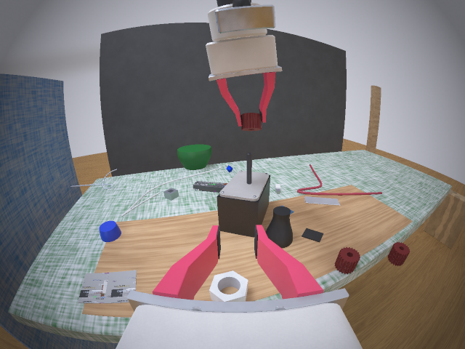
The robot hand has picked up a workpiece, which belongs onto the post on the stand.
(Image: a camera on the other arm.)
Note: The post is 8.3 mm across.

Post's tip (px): x=249, y=153
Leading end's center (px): x=251, y=129
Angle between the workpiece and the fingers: 36°
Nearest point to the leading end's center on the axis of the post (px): x=249, y=129
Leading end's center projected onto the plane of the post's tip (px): x=251, y=153
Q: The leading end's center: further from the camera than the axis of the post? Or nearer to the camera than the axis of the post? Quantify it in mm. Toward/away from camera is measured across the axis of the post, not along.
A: Can't tell exactly from this view: probably between 7.0 mm nearer and 18.0 mm further. I'd look again from closer, or from another side.
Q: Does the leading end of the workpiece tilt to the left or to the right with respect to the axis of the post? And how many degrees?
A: 1° right
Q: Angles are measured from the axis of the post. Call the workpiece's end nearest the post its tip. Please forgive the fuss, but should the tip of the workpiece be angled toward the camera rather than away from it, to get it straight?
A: No
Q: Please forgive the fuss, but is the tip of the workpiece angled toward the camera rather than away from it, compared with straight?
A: Yes
